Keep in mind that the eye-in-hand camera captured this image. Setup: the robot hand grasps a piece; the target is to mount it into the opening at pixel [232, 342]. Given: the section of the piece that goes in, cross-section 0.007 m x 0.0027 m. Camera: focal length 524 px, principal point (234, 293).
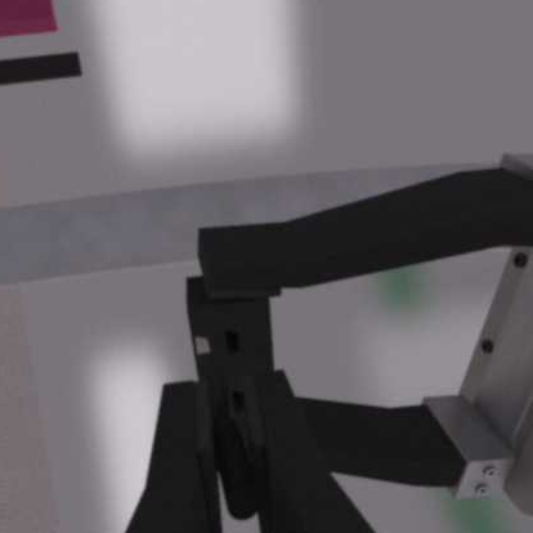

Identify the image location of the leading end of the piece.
(202, 347)
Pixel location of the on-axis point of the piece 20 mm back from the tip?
(216, 400)
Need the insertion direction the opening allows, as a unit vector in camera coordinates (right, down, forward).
[-0.09, -0.51, 0.86]
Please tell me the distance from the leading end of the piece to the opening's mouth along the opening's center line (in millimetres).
0.3
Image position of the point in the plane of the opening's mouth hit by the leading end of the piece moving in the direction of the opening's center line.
(202, 346)
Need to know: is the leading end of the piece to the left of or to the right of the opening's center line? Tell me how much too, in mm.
7.4 mm left
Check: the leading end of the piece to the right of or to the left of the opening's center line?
left
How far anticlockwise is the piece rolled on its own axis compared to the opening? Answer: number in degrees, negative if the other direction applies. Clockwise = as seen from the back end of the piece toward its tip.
-1
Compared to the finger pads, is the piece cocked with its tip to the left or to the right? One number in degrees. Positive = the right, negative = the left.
-6
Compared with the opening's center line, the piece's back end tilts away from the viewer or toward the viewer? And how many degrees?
2° toward
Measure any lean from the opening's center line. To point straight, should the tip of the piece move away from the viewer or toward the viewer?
toward
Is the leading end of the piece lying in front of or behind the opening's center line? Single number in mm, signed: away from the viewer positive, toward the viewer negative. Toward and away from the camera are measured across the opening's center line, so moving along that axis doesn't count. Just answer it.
0.2
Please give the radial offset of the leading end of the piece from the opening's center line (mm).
7.4
